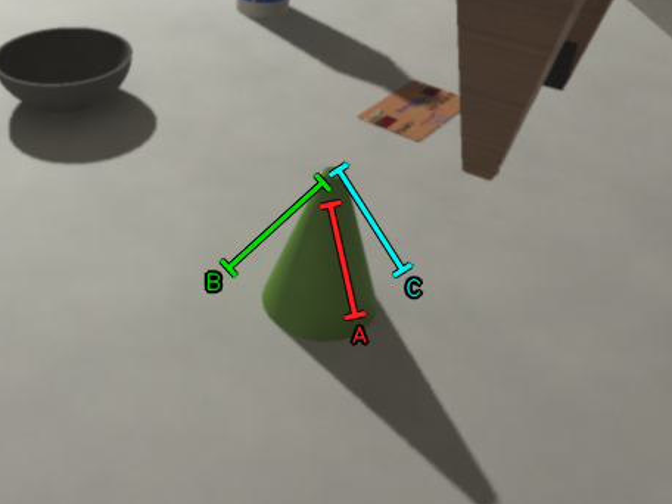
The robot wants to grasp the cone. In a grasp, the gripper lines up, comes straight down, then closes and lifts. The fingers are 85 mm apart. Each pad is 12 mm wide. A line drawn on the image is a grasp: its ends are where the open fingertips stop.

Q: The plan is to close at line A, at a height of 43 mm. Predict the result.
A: It's held firmly, and lifts cleanly.
